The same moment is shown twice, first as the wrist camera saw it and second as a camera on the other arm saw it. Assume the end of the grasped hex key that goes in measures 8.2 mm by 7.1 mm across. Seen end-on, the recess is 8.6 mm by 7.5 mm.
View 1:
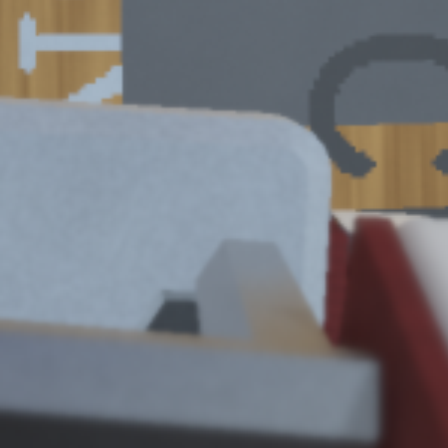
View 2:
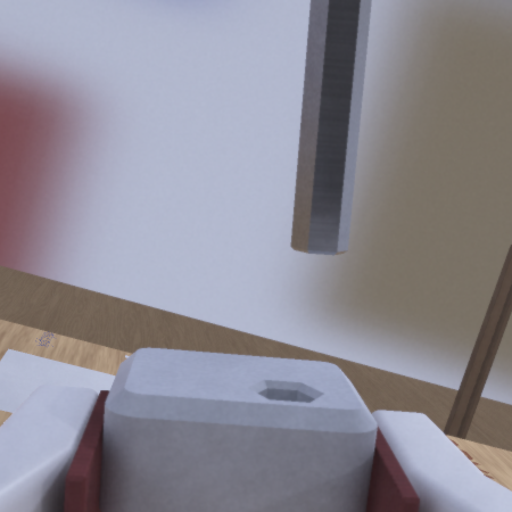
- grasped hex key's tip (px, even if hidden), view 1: (245, 284)
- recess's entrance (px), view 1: (187, 344)
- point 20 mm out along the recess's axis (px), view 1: (196, 383)
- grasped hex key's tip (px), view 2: (319, 251)
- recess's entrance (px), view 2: (286, 390)
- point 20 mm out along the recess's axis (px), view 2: (302, 245)
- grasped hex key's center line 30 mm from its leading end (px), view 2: (338, 29)
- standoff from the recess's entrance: 18.5 mm
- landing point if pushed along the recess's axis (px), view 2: (304, 376)
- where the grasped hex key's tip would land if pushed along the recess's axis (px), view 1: (232, 257)
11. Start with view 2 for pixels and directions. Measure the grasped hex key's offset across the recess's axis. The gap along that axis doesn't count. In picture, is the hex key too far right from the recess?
Yes
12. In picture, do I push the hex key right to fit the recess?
No
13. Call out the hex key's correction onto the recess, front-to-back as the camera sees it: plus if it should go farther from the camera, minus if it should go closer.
-8.3 mm
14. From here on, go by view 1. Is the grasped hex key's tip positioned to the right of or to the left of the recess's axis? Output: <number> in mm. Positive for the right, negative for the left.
4.0
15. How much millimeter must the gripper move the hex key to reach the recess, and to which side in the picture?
4.0 mm to the left
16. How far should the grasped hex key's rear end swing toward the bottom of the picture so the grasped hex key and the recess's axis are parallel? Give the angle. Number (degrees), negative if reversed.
1
